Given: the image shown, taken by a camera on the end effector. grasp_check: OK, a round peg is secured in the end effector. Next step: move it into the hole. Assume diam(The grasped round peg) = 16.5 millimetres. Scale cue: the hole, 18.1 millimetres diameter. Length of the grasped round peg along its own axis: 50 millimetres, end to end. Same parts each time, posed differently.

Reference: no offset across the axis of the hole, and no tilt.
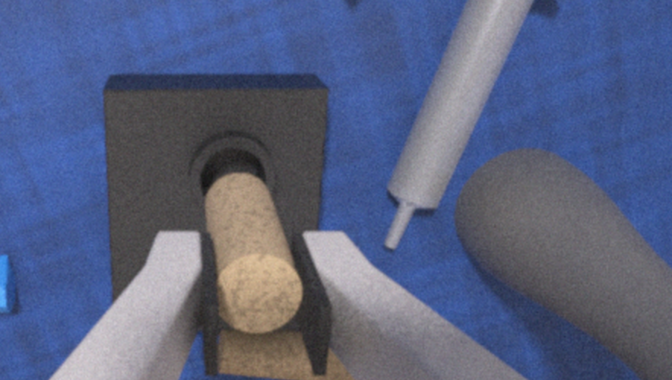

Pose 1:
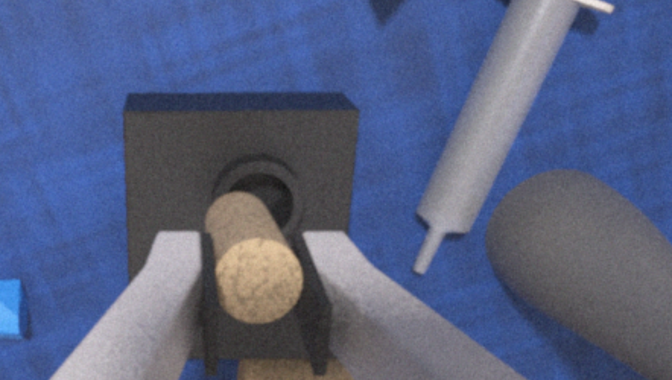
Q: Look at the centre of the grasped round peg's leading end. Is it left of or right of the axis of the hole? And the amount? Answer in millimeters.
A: left, 6.3 mm
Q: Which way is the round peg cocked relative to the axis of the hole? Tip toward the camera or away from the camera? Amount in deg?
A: away, 9°
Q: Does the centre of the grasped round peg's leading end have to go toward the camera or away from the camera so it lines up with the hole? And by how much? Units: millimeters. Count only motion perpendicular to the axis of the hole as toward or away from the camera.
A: toward, 0.3 mm
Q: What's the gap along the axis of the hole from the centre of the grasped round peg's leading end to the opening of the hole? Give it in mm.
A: 8.2 mm

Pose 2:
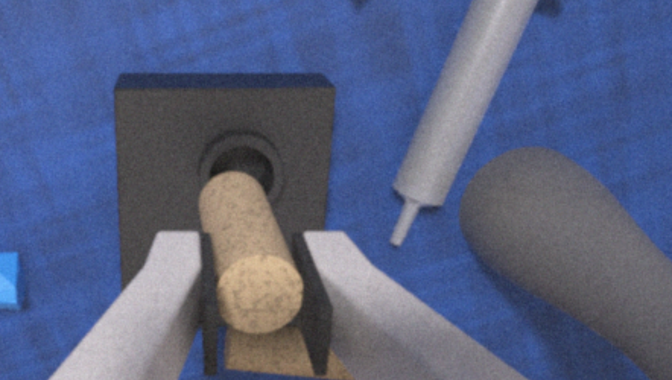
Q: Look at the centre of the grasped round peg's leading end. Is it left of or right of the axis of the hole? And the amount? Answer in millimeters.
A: left, 3.9 mm
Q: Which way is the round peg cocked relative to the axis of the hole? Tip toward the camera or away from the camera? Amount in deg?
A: toward, 1°
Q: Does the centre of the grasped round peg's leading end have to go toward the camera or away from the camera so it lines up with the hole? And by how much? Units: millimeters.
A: away, 1.6 mm
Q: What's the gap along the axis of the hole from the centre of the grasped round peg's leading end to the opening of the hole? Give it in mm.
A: 23.1 mm

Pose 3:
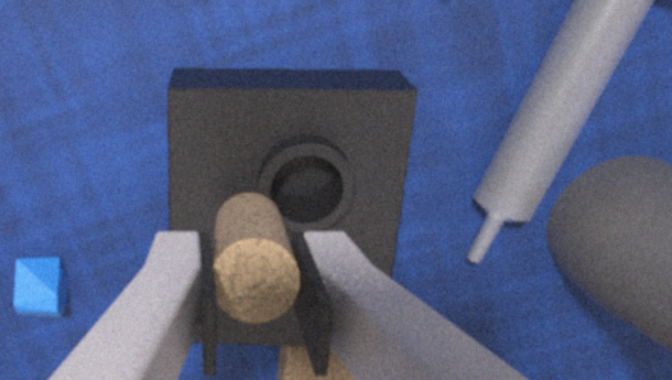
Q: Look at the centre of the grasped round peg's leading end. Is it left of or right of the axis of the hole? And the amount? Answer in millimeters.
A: left, 15.5 mm
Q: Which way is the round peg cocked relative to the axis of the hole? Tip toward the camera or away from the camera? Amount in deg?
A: away, 11°
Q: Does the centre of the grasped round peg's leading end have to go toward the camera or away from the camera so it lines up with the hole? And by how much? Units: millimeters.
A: toward, 5.7 mm
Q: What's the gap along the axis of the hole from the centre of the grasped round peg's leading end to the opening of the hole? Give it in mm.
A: 3.3 mm

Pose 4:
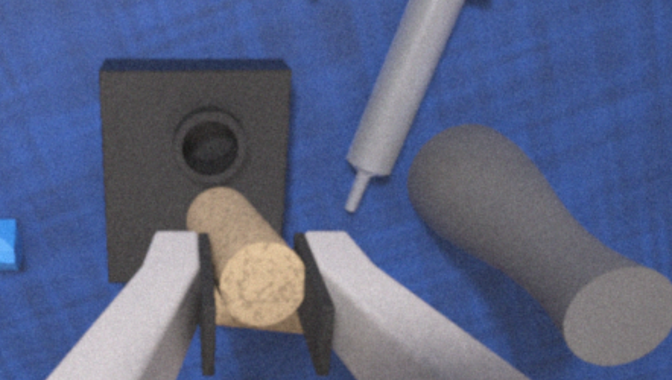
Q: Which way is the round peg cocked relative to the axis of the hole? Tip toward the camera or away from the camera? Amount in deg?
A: away, 6°
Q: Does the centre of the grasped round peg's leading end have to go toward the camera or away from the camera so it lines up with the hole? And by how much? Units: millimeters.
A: toward, 2.5 mm
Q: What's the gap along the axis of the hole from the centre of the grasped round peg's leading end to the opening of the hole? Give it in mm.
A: 57.3 mm

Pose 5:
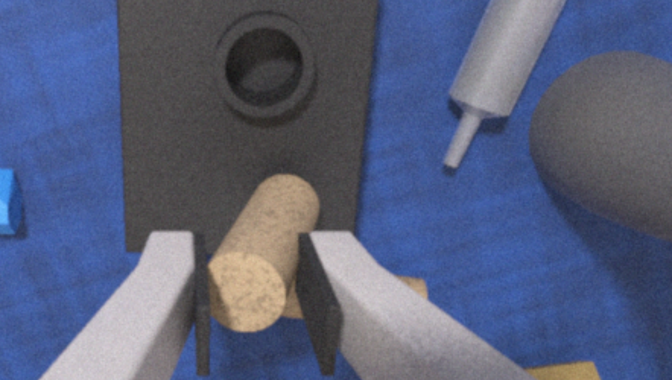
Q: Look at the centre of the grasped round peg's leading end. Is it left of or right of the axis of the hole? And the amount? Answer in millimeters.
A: right, 6.7 mm
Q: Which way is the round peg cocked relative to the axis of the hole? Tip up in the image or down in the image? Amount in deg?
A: 0°
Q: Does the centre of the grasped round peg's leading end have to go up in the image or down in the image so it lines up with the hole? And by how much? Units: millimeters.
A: up, 33.2 mm
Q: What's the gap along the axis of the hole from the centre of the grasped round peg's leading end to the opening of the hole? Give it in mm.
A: Hard to tell when looking along the axis: about 0 to 5 mm. A side view would help.

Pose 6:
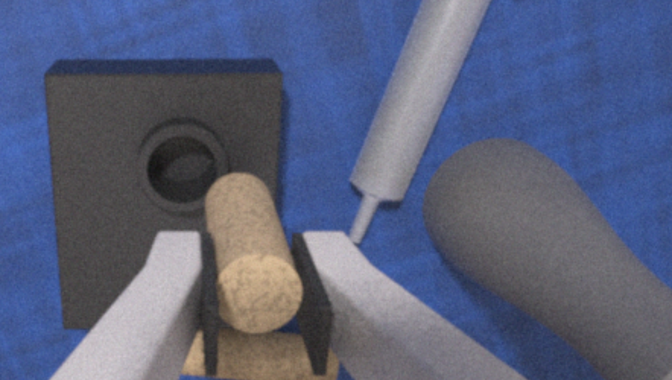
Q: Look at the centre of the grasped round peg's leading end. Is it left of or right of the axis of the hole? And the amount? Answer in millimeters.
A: right, 13.1 mm
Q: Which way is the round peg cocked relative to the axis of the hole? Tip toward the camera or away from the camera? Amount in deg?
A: 0°
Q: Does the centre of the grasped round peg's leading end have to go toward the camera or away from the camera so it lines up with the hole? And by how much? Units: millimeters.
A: toward, 7.6 mm
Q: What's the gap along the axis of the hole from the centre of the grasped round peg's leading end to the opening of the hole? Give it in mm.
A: 10.1 mm

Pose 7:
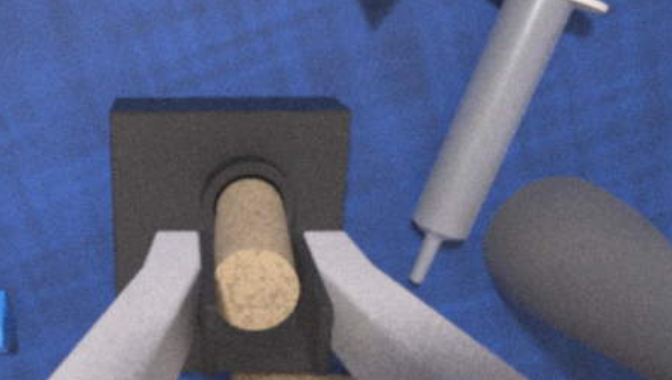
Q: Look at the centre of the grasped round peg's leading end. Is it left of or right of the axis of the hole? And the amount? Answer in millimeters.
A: 0.0 mm
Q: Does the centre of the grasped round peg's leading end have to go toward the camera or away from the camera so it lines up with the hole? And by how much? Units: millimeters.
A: 0.0 mm
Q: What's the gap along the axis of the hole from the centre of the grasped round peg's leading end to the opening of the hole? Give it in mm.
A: 2.3 mm
